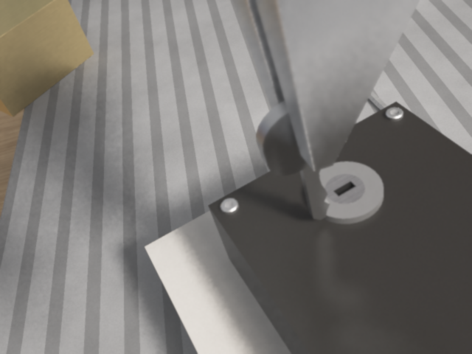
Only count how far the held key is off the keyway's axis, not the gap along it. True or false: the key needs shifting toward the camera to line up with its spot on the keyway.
False
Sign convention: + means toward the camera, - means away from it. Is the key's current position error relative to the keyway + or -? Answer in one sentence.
The error is +.
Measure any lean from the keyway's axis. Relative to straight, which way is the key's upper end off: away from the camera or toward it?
Its upper end is off toward the camera.
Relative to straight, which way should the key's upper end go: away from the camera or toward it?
Its upper end should go away from the camera.
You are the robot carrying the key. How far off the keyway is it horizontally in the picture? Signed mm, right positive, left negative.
-8 mm
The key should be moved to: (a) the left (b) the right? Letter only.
b
